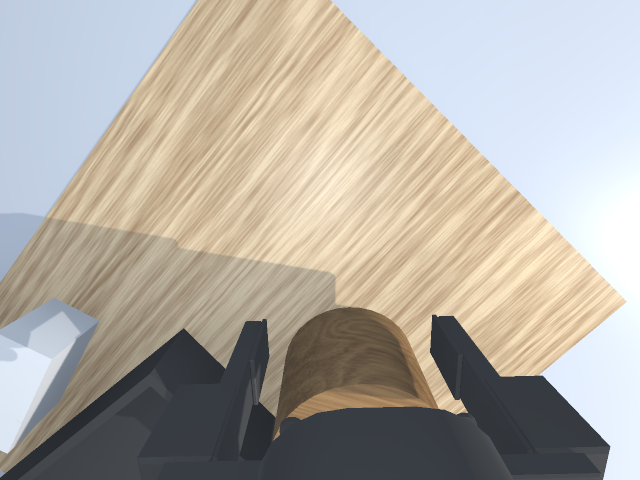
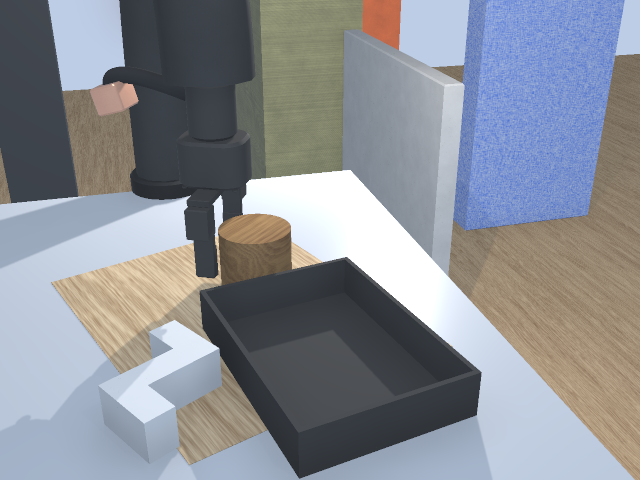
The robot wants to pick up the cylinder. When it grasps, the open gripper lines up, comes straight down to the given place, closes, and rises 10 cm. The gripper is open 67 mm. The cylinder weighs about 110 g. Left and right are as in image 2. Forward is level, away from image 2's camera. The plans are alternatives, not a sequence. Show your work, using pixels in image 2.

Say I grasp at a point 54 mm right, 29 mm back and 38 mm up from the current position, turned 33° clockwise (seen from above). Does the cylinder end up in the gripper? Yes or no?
Open fingertips: [248, 245] and [305, 221]
Their height above the table: 64 mm
Way in: clear.
Between the pads: nothing. They close 7 mm short of it.
Answer: No

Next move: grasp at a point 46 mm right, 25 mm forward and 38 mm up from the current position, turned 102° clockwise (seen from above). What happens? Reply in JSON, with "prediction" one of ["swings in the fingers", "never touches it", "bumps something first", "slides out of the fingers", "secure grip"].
Open fingertips: [240, 202] and [305, 214]
Their height above the table: 64 mm
Way in: clear.
Between the pads: nothing. They close 7 mm short of it.
Answer: {"prediction": "never touches it"}
